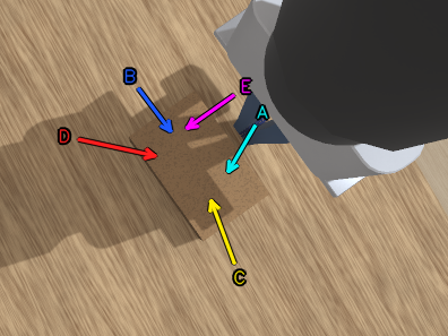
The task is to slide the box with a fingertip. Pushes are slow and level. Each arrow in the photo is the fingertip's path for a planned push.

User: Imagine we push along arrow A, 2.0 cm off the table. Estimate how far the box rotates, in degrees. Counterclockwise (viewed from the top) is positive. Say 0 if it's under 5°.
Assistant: -13

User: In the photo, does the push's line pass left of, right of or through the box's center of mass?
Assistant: Right of it

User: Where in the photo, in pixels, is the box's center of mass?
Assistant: [196, 166]

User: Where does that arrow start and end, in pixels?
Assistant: From [255, 125] to [228, 171]
